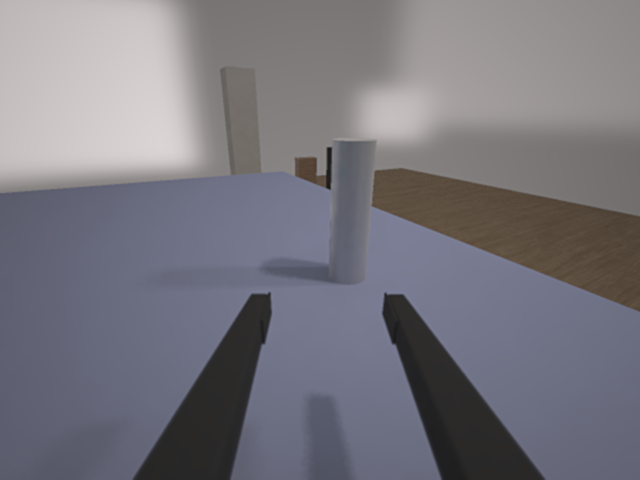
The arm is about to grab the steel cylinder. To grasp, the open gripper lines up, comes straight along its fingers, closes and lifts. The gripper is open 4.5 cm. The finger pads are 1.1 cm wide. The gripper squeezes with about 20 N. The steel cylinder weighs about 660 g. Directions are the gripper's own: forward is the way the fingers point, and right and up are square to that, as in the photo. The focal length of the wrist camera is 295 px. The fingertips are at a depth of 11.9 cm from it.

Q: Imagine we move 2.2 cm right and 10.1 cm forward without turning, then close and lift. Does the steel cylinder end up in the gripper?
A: No

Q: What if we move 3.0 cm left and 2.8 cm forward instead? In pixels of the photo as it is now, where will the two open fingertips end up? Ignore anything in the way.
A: (218, 269) and (310, 269)

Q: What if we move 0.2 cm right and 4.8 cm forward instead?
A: (287, 252) and (368, 253)

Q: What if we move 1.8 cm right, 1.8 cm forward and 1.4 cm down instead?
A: (315, 306) and (409, 306)

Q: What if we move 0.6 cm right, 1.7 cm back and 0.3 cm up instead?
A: (282, 324) and (412, 324)

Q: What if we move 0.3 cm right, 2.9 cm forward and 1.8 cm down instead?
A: (286, 299) and (373, 299)

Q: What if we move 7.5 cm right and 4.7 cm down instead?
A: (438, 387) and (533, 387)

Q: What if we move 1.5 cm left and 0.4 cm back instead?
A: (231, 309) and (347, 309)

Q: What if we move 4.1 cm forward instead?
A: (282, 258) and (367, 258)
